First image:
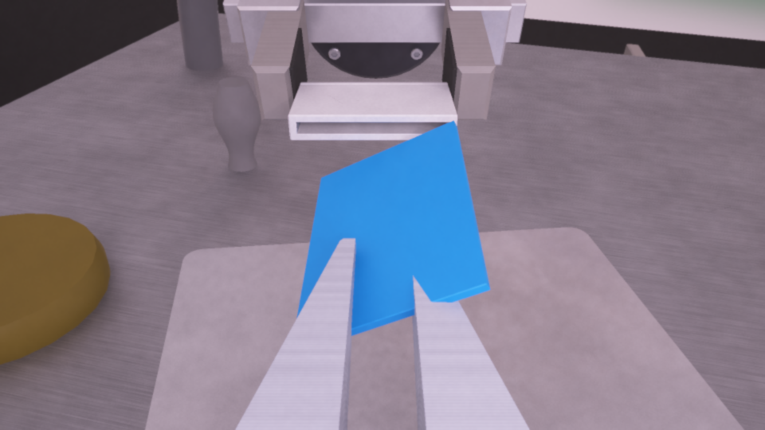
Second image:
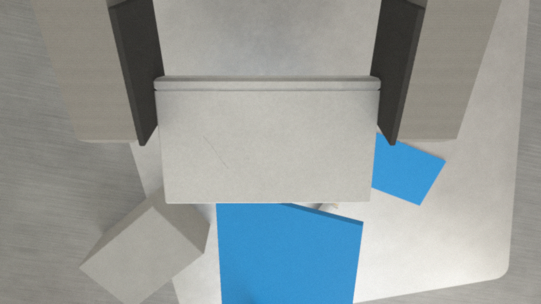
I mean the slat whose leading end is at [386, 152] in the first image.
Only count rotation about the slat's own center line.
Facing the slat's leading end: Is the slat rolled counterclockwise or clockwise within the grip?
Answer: Clockwise

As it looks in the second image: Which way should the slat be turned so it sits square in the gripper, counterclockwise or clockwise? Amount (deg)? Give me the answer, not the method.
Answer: 27 degrees counterclockwise

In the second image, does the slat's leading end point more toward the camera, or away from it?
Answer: Toward

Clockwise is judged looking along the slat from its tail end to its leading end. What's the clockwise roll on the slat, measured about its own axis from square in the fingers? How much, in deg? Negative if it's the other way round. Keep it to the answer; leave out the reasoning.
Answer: -27

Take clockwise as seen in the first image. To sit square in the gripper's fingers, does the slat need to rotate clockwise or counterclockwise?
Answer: Clockwise
